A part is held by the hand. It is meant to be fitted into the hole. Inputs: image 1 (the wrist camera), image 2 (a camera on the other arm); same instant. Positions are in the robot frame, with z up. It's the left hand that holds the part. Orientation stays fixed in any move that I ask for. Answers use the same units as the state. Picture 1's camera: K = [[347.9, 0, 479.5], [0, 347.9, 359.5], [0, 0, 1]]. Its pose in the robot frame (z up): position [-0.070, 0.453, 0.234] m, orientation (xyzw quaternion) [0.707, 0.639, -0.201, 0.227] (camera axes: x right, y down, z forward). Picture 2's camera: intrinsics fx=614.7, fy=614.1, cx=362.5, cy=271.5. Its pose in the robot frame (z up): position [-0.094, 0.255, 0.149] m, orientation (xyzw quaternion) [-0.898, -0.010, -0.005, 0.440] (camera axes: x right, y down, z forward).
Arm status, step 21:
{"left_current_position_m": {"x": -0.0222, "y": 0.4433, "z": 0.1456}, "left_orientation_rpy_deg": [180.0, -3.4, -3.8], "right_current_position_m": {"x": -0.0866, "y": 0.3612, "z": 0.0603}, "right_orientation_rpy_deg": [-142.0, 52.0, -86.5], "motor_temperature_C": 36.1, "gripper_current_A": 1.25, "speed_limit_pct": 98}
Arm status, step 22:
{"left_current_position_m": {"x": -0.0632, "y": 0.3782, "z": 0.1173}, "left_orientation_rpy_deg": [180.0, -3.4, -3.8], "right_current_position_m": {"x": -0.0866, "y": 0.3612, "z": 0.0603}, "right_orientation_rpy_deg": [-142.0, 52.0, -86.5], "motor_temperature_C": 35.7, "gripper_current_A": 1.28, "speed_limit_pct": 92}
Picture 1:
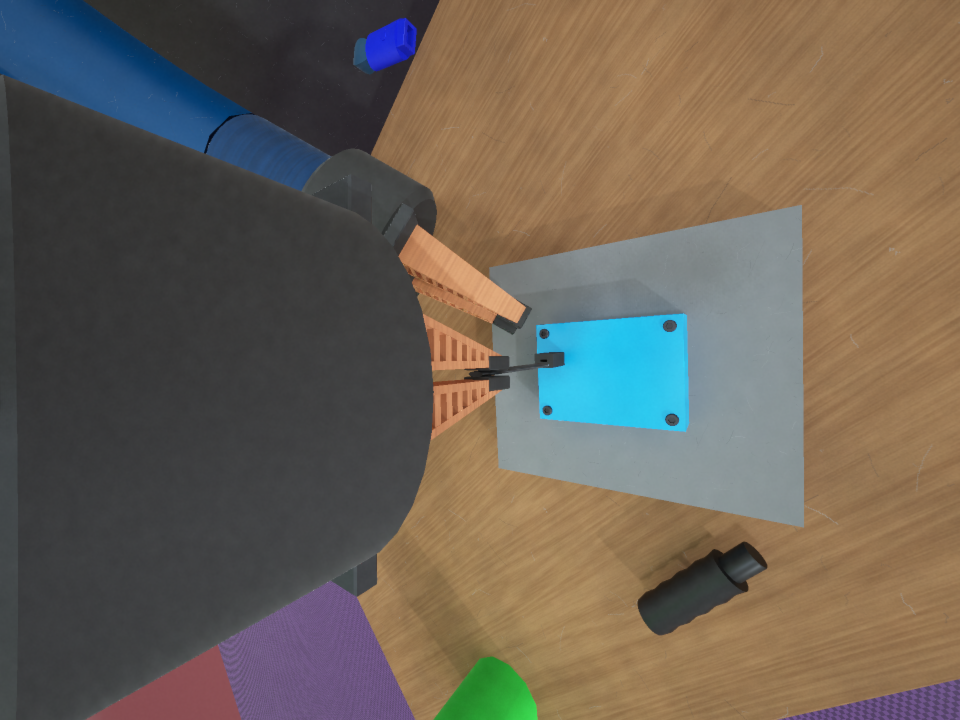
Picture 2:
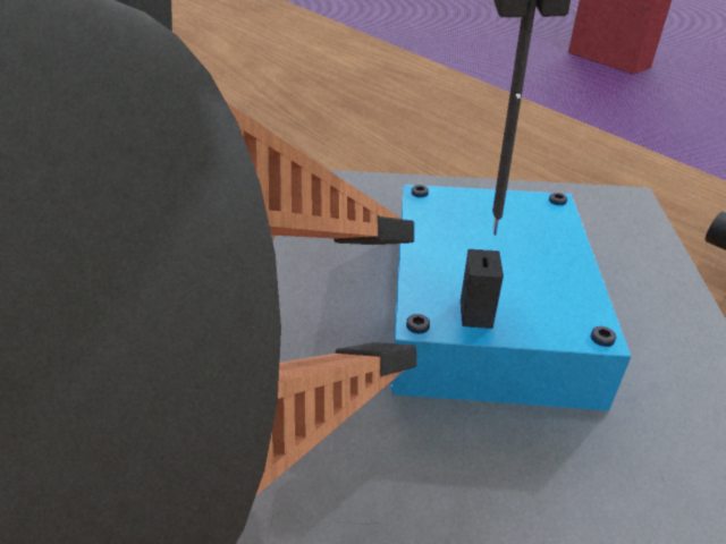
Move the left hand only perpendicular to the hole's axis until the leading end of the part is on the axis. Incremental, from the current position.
{"x": -0.0019, "y": -0.0040, "z": 0.0000}
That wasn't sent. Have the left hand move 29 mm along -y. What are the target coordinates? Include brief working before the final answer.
Now at {"x": -0.0632, "y": 0.3782, "z": 0.1173}
Move by {"x": 0.0000, "y": -0.0290, "z": 0.0000}
x: -0.0632 + 0.0000 = -0.0632
y: 0.3782 - 0.0290 = 0.3492
z: 0.1173 + 0.0000 = 0.1173
Final answer: {"x": -0.0632, "y": 0.3492, "z": 0.1173}
